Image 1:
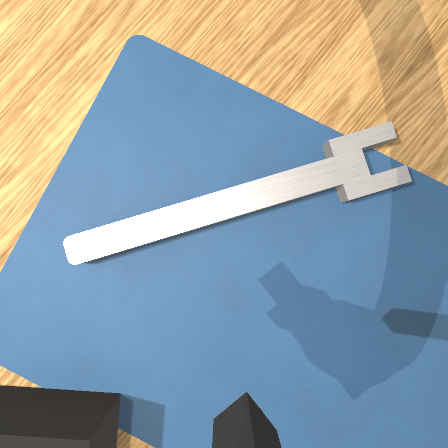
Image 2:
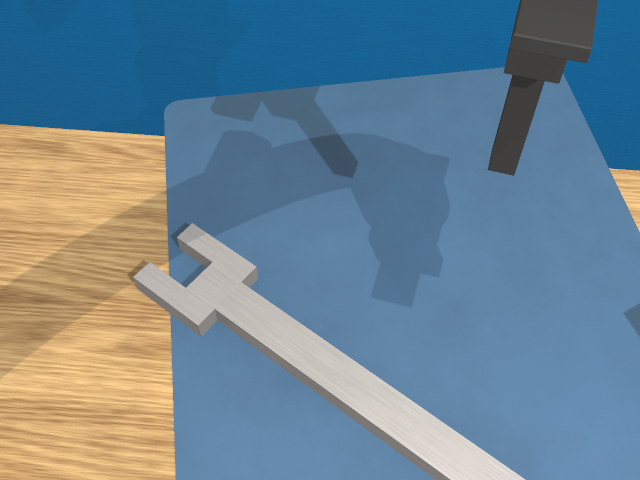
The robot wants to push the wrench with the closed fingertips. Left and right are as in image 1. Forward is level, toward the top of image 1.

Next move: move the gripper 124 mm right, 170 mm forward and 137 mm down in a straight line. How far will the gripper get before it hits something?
All the way
